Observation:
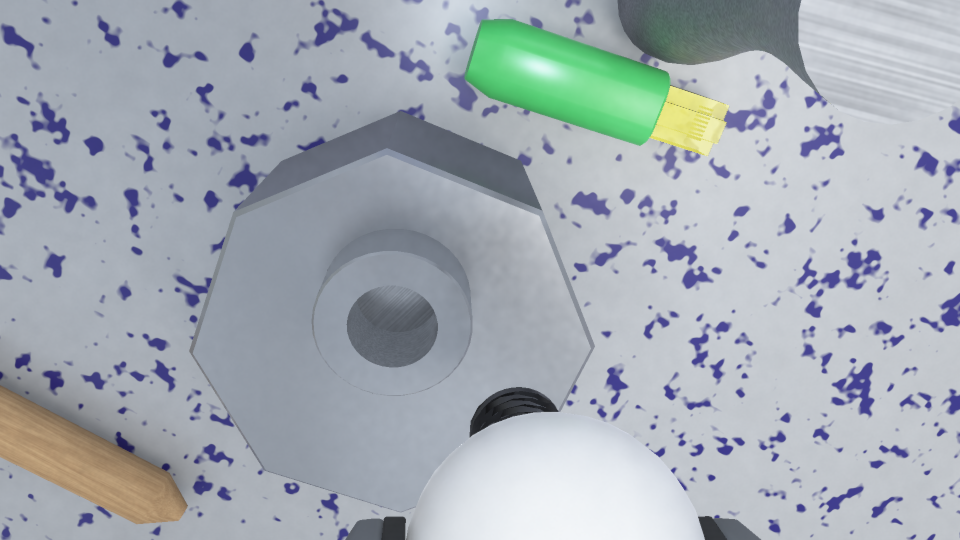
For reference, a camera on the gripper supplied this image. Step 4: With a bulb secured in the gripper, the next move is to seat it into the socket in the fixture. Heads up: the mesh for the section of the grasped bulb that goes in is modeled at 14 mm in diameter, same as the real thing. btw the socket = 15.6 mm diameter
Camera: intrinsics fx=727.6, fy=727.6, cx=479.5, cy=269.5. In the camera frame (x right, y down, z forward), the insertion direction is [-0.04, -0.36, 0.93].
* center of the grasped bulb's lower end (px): [516, 429]

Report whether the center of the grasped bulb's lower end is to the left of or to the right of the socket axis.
right

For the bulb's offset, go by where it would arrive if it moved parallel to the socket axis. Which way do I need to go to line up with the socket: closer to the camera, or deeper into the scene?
Closer to the camera.
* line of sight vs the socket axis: 26°
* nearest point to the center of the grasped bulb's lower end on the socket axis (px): [381, 397]
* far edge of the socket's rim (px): [394, 367]
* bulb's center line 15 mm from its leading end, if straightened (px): [526, 495]

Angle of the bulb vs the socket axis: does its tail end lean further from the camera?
no

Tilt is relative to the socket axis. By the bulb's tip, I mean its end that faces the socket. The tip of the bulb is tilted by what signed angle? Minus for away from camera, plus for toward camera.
-8°
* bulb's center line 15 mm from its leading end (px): [530, 481]

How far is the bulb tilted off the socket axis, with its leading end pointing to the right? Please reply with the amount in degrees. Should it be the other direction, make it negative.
-2
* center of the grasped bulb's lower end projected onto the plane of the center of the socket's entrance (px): [504, 355]
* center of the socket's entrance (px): [392, 327]
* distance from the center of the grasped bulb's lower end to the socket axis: 20.2 mm
